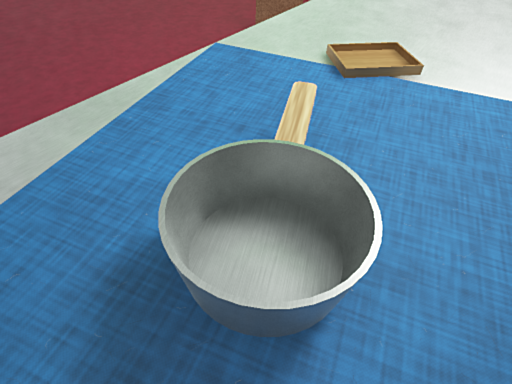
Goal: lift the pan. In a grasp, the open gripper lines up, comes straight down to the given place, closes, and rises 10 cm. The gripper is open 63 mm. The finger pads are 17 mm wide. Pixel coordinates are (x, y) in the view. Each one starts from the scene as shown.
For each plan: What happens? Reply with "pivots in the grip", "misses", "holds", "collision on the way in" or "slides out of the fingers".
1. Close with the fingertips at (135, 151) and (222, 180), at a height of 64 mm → misses
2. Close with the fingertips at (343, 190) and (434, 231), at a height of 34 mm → collision on the way in
